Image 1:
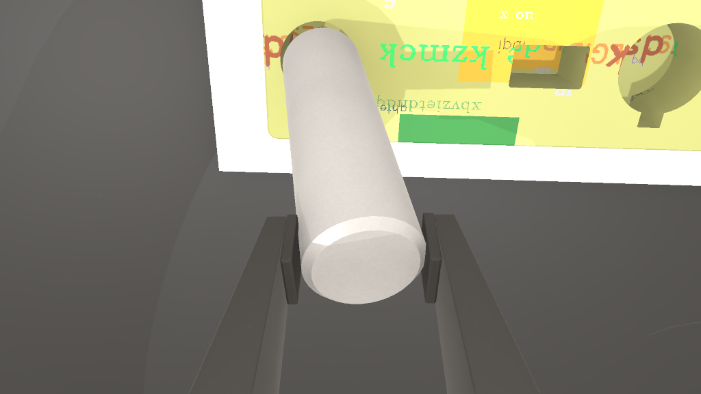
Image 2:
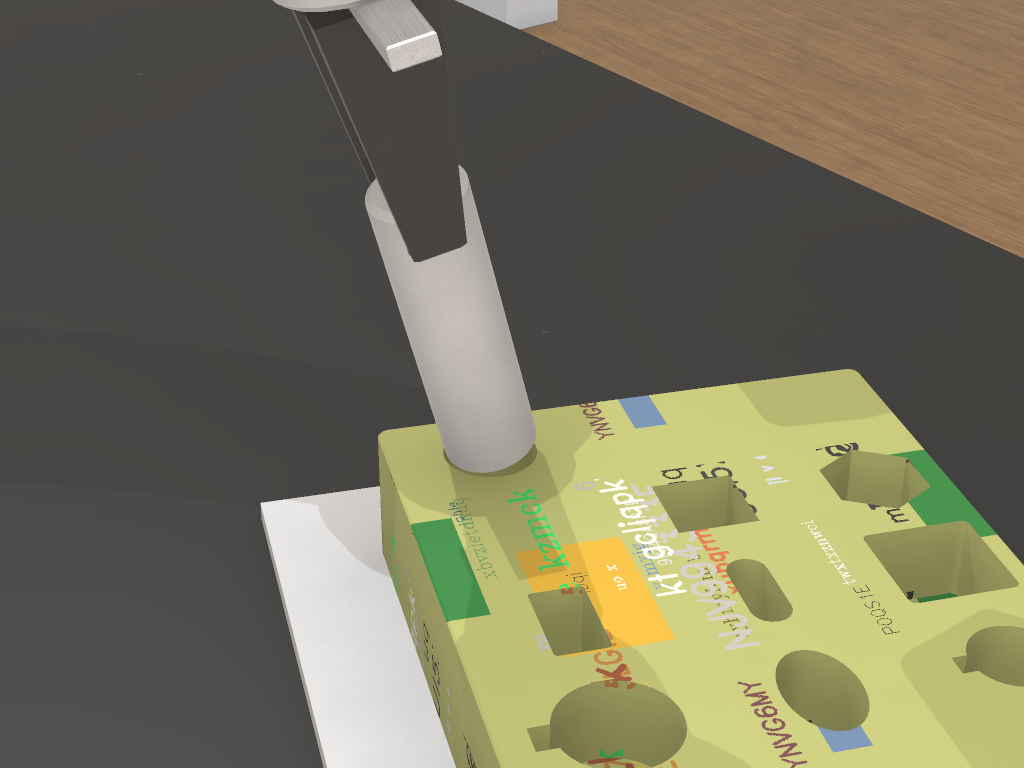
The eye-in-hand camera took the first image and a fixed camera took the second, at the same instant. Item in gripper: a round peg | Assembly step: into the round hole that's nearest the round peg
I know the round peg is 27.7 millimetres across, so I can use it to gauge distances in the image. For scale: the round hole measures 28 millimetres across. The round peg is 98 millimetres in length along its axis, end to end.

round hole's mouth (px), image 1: (318, 61)
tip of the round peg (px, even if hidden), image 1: (321, 62)
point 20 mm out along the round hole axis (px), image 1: (313, 73)
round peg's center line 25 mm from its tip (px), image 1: (328, 98)
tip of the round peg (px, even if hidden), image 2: (491, 442)
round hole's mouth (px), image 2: (490, 451)
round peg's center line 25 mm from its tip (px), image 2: (473, 382)
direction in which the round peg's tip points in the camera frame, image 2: [0.20, 0.71, 0.68]
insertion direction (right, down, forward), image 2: [0.00, 0.86, 0.50]
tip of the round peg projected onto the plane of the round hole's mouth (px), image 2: (491, 453)
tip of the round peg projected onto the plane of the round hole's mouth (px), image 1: (321, 60)
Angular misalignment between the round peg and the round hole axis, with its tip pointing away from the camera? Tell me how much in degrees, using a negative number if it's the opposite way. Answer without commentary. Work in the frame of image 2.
+13.3
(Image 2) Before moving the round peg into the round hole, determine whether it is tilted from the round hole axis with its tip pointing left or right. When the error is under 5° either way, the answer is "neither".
right
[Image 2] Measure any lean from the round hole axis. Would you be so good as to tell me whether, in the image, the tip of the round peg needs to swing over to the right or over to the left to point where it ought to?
It needs to swing 11.7° over to the left.
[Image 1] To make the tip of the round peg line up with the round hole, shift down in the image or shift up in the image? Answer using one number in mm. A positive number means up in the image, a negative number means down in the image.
-0.1
